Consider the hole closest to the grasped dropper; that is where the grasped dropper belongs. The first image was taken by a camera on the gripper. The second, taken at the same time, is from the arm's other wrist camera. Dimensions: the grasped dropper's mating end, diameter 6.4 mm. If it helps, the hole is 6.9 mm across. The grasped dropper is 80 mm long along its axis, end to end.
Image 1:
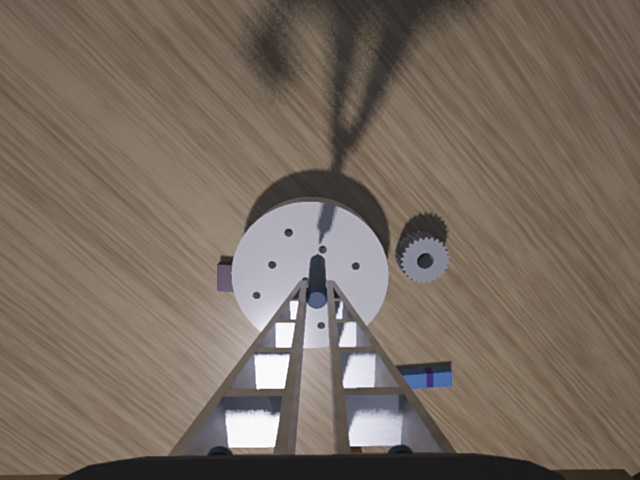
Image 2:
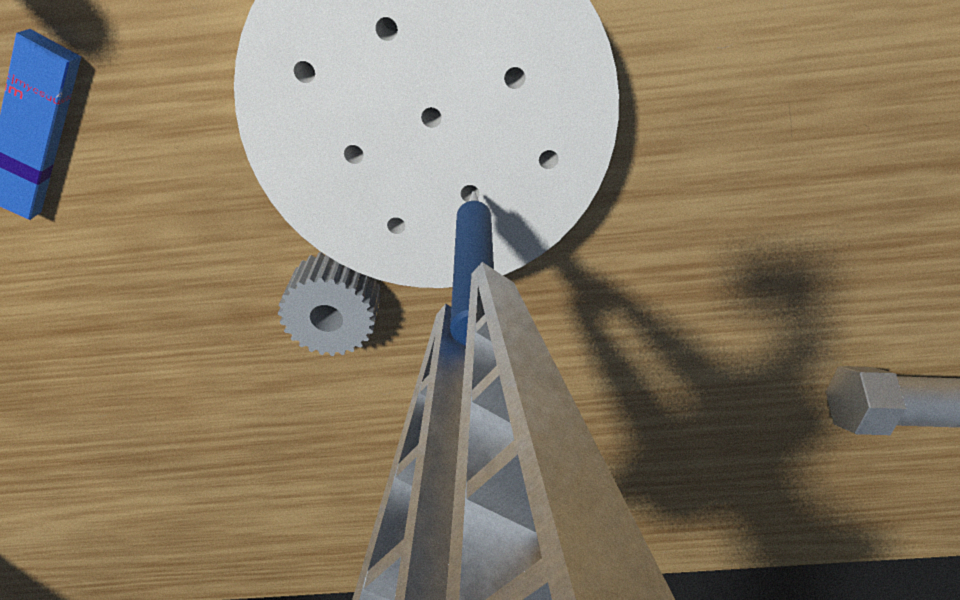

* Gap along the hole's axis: 7.9 mm
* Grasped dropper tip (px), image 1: [317, 254]
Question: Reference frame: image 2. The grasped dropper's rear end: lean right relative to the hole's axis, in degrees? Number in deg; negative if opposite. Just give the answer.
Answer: 0.0
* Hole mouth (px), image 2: [470, 193]
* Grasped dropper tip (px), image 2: [473, 192]
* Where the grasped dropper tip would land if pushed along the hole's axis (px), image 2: [473, 183]
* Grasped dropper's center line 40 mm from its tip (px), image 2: [473, 249]
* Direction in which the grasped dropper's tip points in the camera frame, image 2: [0.00, -0.56, 0.83]
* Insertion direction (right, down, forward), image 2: [0.00, -0.56, 0.83]
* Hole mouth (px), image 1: [322, 249]
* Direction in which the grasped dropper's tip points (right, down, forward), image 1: [0.00, -0.26, 0.97]
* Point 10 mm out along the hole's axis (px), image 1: [322, 253]
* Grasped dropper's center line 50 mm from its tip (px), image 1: [317, 278]
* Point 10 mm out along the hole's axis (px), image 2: [469, 205]
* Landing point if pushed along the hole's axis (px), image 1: [317, 251]
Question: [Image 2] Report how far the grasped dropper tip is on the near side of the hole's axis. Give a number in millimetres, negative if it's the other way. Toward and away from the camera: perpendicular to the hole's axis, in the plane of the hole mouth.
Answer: 3.8
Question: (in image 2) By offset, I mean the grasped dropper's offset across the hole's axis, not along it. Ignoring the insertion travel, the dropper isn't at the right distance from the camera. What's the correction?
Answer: Move it farther from the camera.
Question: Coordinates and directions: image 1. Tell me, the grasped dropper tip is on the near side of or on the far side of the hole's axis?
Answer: Far side
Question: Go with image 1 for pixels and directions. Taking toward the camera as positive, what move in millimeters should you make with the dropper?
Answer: 1.2 mm
